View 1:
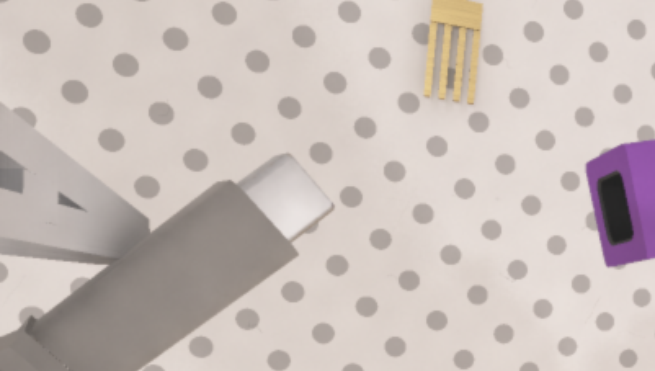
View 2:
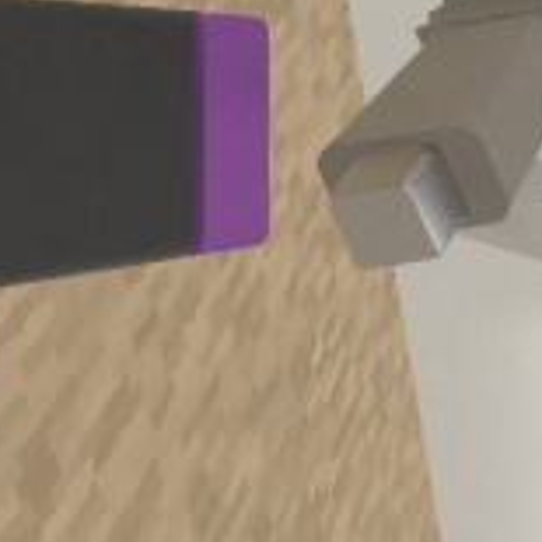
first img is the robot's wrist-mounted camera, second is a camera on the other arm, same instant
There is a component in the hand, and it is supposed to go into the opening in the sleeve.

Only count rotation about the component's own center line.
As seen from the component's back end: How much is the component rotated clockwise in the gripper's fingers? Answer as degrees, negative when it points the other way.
10
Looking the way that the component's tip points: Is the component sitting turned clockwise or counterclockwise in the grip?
Clockwise
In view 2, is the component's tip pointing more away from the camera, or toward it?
Toward
